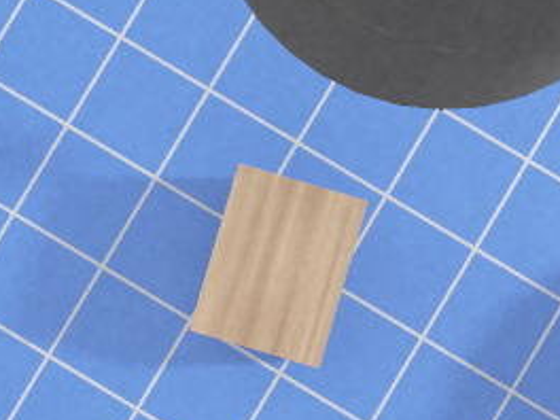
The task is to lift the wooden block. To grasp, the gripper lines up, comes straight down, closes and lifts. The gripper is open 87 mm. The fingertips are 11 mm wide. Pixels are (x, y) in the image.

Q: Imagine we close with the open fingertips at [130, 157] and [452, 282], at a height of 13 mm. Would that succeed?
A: Yes
